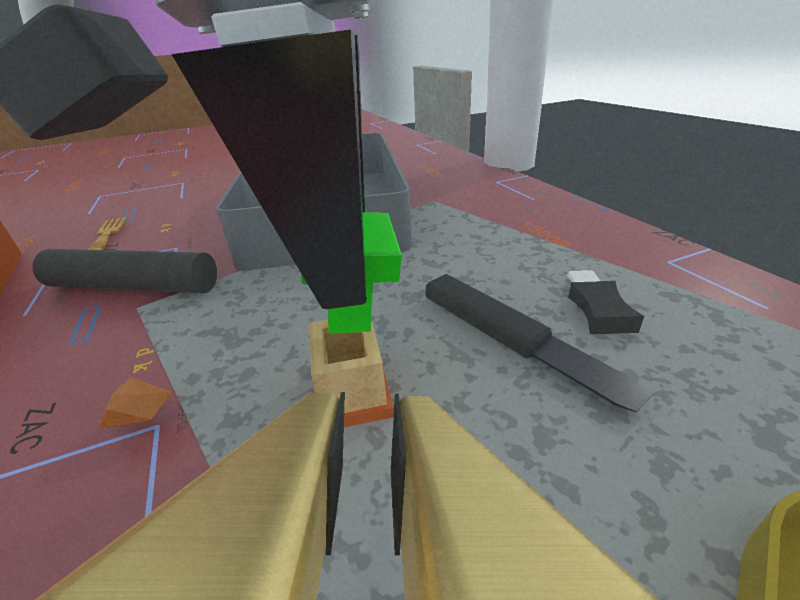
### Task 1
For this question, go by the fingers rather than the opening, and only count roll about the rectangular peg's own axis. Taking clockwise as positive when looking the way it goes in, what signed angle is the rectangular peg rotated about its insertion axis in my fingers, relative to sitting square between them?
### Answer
-5°

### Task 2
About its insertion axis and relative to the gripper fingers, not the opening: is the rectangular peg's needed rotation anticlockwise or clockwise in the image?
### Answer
clockwise

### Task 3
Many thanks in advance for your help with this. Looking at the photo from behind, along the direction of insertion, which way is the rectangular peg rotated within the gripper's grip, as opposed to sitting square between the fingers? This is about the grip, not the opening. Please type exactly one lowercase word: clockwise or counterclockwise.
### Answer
counterclockwise

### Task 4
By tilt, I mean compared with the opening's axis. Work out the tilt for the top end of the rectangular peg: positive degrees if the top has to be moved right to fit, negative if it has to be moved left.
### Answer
-7°

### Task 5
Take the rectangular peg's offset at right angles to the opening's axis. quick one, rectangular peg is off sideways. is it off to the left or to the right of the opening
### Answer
to the right

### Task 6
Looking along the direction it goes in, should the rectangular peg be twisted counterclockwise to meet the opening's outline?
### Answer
Yes.

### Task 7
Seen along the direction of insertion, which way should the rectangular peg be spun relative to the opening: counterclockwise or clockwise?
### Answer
It should be spun counterclockwise.

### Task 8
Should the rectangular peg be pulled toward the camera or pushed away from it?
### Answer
pulled

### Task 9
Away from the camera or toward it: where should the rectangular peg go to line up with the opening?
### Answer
Toward it

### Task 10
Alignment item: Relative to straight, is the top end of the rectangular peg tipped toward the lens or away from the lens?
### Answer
The top end is tipped 4° toward the lens.

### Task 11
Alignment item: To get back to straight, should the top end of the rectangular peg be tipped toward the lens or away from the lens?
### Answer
The top end should be tipped 4° away from the lens.
